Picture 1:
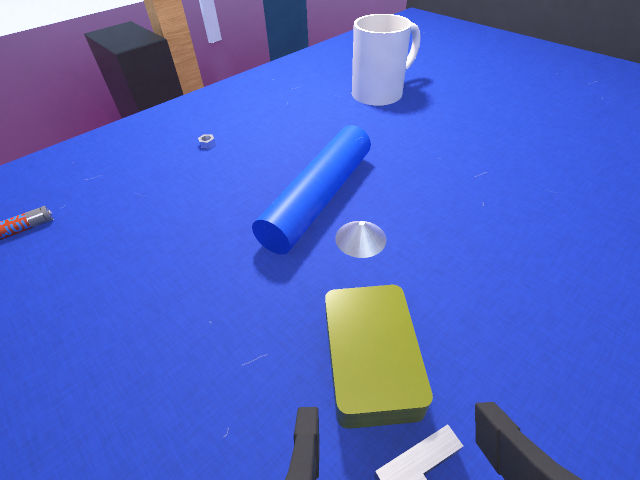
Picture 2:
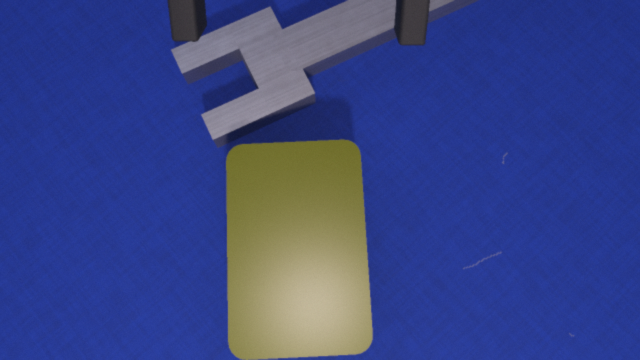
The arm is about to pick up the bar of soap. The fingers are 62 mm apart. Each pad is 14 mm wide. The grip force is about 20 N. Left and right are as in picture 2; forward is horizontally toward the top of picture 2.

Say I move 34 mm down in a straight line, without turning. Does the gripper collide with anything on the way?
No
